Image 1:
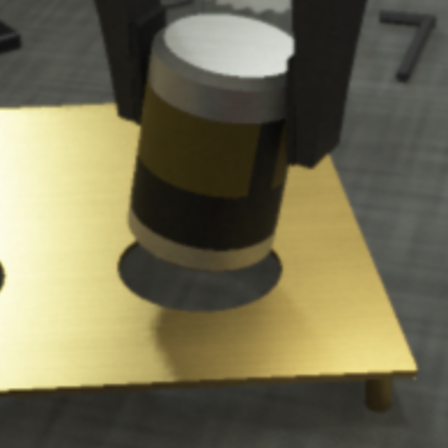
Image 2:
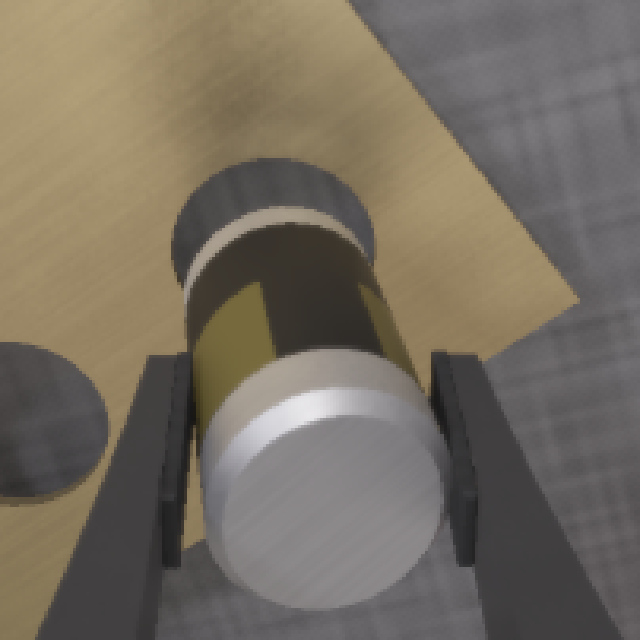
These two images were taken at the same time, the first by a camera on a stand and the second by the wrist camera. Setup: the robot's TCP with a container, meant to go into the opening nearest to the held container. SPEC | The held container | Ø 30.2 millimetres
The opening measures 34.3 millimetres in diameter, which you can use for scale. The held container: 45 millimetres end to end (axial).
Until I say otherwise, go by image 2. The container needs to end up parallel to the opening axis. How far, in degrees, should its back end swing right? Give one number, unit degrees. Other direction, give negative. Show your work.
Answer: Leading end at (277, 287)
30 mm back along its center line: (311, 423)
If it were straight, that would be at (277, 433)
The difference has a component of 34.0 px right
At about 7.67 px/mm, that's 34.0 / 7.67 = 4.4 mm
Its back end leans asin(4.4 / 30) = 8° that way, so its leading end points left
Answer: -8
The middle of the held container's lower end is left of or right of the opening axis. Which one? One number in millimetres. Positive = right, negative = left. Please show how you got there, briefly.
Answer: Leading end at (277, 287), opening at (273, 250)
Gap along the axis ≈ 8.2 mm
Pushed straight in, it lands at (277, 255)
Its miss has a component of 3.6 px right
Scale that way ≈ 5.96 px/mm
Offset = 3.6 / 5.96 = 0.6 mm
Answer: 0.6
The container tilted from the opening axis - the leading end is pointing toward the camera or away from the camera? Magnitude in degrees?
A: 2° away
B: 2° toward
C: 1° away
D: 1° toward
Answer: A
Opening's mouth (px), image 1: (199, 266)
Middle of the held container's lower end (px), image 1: (198, 235)
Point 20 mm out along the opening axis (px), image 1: (198, 183)
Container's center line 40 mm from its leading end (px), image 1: (228, 65)
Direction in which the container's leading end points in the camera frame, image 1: [-0.08, 0.87, 0.48]
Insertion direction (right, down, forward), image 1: [0.07, 0.90, 0.43]
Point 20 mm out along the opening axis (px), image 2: (273, 331)
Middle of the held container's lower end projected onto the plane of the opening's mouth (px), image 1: (199, 269)
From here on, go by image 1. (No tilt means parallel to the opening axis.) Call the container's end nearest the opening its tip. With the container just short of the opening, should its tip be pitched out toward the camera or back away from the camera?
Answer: Out toward the camera
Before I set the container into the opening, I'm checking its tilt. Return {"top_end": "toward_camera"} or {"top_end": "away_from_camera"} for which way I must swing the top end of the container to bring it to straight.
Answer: {"top_end": "away_from_camera"}
